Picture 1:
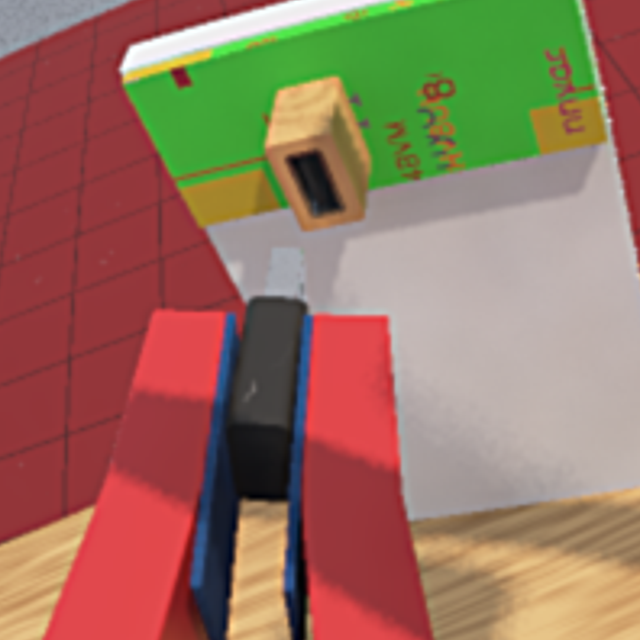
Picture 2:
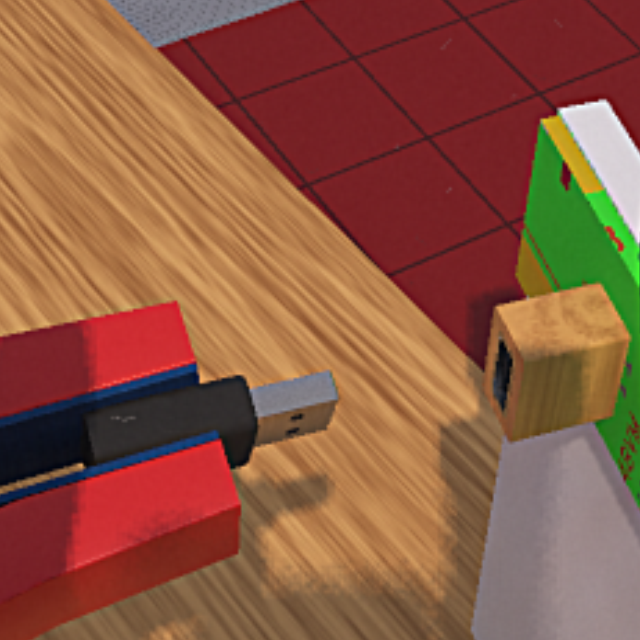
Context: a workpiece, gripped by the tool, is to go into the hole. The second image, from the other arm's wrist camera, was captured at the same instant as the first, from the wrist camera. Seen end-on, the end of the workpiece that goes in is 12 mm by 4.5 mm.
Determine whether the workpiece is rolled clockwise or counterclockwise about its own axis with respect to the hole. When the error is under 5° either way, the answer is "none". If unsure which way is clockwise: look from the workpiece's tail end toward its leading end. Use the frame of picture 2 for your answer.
clockwise
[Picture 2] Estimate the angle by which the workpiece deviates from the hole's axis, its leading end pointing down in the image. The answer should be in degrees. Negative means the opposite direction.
0
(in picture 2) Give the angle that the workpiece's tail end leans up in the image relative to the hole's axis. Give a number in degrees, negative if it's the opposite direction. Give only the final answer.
0
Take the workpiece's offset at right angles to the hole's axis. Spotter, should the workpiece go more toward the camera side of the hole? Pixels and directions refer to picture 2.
No
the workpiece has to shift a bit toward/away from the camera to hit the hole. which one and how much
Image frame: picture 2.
away, 3 mm
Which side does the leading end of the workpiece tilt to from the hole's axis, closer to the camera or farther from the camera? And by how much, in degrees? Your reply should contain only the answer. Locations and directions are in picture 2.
0°
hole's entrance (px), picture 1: (315, 184)
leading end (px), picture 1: (290, 277)
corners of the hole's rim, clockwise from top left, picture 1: (289, 159), (317, 152), (341, 208), (314, 214)
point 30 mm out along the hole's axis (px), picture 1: (297, 312)
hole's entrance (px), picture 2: (502, 375)
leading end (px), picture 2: (329, 400)
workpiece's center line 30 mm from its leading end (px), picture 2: (116, 451)
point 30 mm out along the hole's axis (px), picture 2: (305, 423)
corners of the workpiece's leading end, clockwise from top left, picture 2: (330, 369), (340, 398), (328, 430), (319, 401)
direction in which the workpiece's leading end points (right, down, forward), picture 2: [0.92, -0.18, 0.34]
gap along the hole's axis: 0.027 m
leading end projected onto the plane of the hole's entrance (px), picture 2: (505, 357)
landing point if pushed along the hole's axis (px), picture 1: (308, 166)
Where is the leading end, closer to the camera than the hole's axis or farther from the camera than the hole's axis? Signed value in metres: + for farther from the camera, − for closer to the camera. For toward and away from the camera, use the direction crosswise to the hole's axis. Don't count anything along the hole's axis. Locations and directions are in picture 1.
-0.003
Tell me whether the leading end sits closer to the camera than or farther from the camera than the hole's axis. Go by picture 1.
closer
